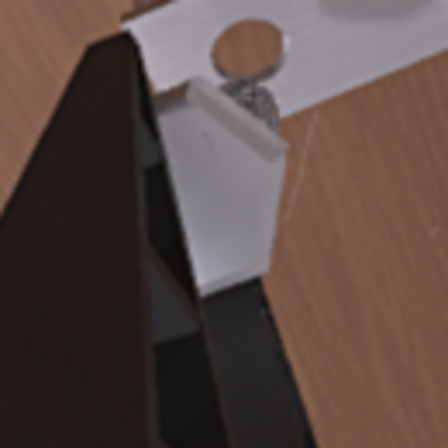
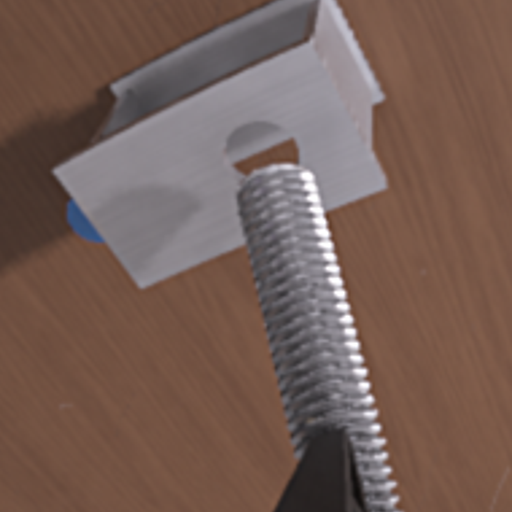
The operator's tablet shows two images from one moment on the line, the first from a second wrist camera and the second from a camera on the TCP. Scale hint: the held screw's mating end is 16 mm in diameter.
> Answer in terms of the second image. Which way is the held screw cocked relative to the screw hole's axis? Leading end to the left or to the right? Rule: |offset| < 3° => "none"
left
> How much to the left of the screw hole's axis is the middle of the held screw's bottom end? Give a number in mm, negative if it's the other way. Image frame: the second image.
-3.9
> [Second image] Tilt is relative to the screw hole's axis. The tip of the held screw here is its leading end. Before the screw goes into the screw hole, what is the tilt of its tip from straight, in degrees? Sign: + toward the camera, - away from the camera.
+25.2°
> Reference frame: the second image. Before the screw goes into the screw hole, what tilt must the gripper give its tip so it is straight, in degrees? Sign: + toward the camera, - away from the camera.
-25.2°
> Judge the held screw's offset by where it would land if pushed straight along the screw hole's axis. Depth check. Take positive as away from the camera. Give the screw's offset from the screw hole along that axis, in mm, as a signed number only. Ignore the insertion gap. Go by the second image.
-3.8
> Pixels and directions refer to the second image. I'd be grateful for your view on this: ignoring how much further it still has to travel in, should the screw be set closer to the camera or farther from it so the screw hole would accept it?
farther
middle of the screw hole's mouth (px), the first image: (250, 52)
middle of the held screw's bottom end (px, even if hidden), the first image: (240, 117)
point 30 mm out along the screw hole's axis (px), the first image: (275, 138)
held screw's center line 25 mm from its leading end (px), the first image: (227, 134)
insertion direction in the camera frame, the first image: [-0.05, -0.57, 0.82]
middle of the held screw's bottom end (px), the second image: (273, 185)
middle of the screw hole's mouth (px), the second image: (261, 156)
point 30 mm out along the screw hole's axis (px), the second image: (244, 226)
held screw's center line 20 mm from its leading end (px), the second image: (295, 273)
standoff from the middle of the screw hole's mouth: 19.1 mm
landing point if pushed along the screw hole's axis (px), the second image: (282, 144)
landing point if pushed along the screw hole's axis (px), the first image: (227, 64)
